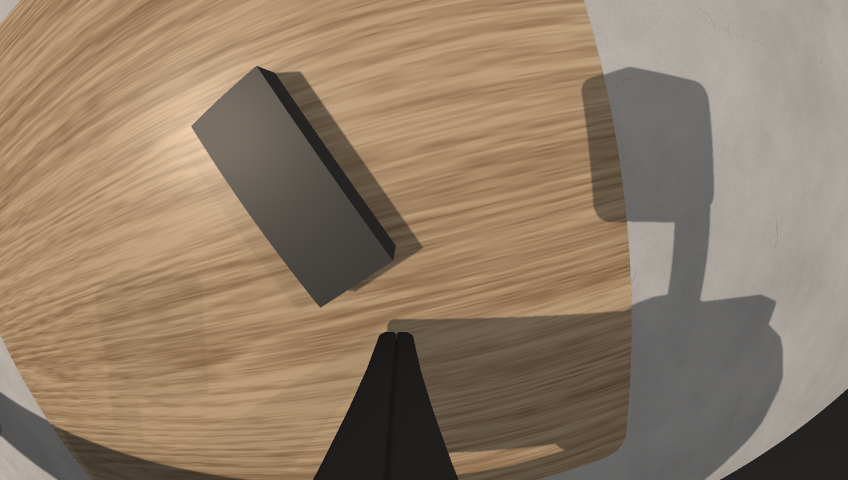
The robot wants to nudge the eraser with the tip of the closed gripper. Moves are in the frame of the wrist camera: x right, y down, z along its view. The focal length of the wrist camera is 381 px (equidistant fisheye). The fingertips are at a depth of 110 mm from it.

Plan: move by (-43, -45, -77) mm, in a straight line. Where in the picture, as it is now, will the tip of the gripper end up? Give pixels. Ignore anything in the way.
(53, 128)

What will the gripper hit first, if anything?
Nothing
